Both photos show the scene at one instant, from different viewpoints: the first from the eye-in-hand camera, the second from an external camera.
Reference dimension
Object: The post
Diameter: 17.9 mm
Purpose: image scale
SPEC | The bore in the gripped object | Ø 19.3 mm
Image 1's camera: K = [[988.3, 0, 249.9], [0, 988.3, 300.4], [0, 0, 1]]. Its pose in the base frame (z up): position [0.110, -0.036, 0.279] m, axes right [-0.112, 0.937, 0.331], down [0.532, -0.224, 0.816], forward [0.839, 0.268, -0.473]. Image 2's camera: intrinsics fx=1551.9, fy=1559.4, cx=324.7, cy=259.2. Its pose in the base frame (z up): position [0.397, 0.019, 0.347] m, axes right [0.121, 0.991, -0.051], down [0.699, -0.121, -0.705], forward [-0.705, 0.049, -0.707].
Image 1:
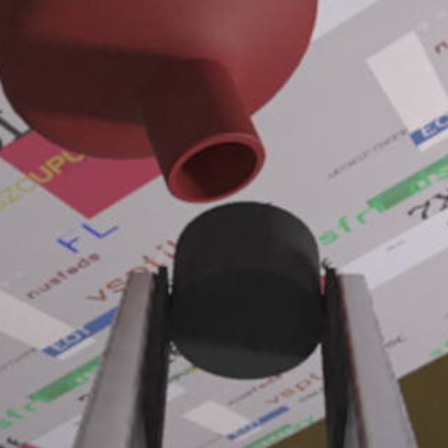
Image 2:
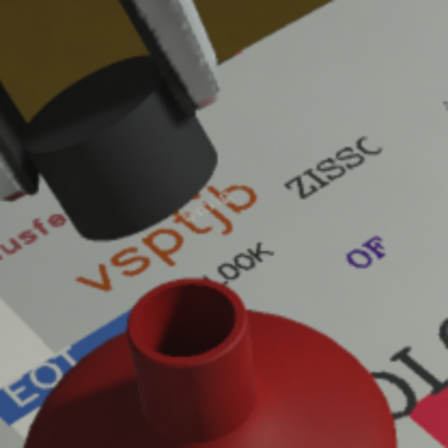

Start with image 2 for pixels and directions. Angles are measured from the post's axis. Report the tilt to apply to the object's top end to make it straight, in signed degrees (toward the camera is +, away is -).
+17°
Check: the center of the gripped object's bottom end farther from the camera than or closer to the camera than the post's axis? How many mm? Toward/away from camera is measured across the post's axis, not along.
farther, 5.2 mm
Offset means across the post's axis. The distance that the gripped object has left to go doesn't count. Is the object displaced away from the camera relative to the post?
Yes
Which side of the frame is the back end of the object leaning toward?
Left
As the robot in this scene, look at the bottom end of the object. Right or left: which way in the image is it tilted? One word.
right
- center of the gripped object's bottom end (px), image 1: [246, 257]
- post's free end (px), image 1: [216, 171]
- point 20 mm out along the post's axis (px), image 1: [256, 265]
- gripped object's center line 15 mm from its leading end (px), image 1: [246, 325]
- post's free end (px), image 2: [186, 319]
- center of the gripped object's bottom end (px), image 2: [147, 192]
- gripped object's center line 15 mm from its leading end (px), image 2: [94, 104]
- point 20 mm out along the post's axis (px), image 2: [169, 221]
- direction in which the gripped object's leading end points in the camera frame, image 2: [0.43, 0.77, 0.48]
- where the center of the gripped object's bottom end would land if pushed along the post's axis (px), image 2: [166, 297]
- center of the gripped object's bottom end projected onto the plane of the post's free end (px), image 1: [204, 154]
